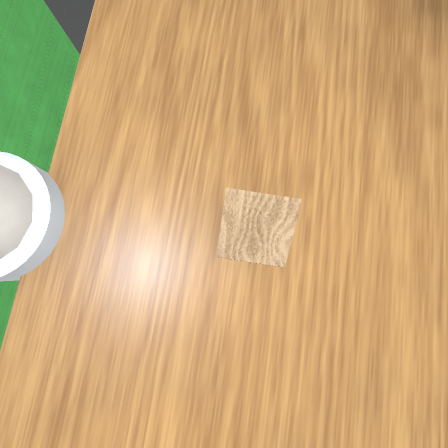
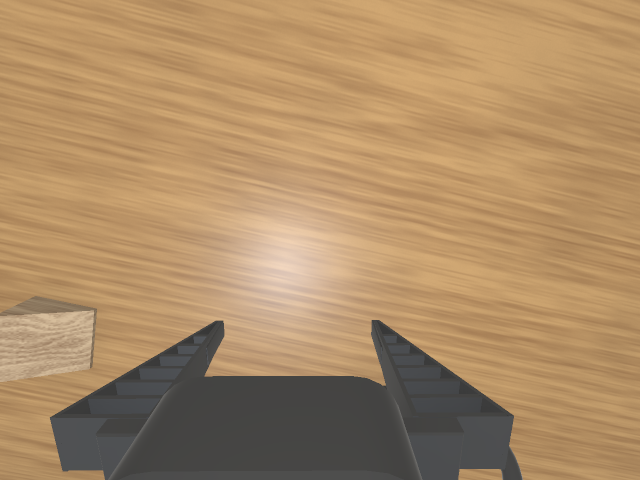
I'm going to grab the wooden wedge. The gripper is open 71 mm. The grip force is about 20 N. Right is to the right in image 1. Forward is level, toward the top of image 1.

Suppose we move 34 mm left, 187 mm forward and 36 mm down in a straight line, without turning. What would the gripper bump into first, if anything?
Nothing
